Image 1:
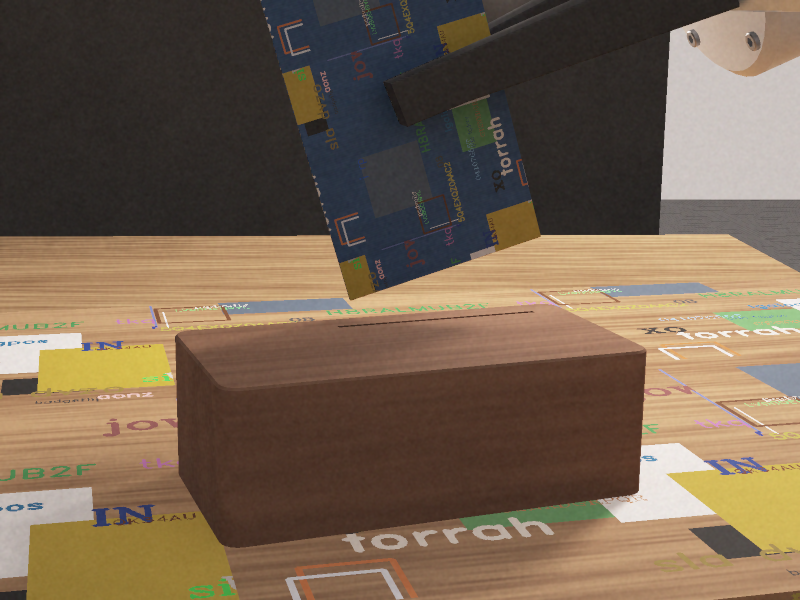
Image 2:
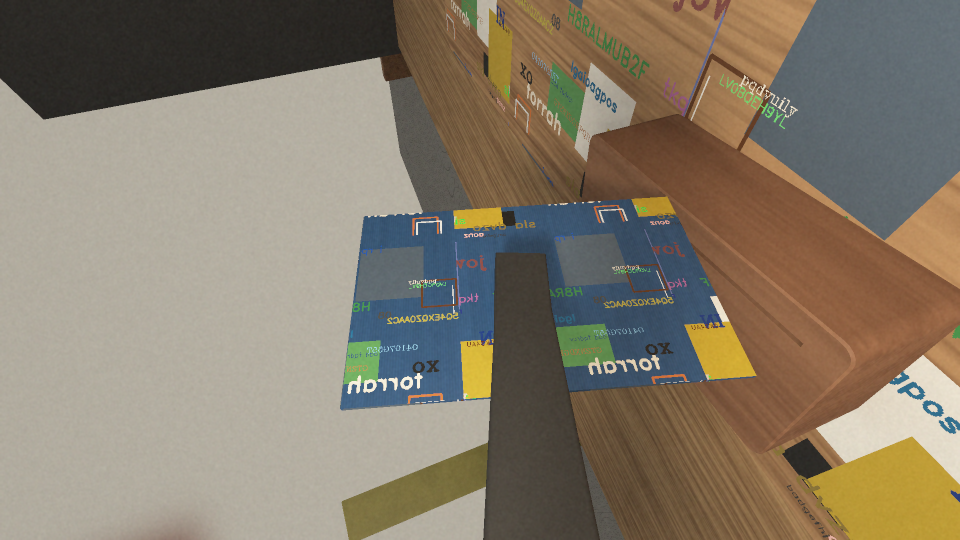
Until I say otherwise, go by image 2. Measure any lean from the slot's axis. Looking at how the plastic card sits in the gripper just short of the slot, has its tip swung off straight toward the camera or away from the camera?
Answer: Its tip has swung 8° toward the camera.
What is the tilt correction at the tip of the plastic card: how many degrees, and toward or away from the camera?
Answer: 8° away from the camera
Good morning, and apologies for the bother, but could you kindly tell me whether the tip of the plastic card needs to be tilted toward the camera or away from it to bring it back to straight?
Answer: Away
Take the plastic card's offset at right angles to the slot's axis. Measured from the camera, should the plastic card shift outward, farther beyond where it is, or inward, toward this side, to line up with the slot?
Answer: Outward
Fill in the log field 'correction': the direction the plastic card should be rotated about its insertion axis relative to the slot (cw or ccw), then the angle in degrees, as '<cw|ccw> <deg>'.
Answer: ccw 7
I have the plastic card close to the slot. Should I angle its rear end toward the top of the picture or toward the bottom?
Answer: Bottom
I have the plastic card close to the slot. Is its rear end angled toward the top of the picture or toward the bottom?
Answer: Top
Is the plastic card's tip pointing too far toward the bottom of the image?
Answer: Yes
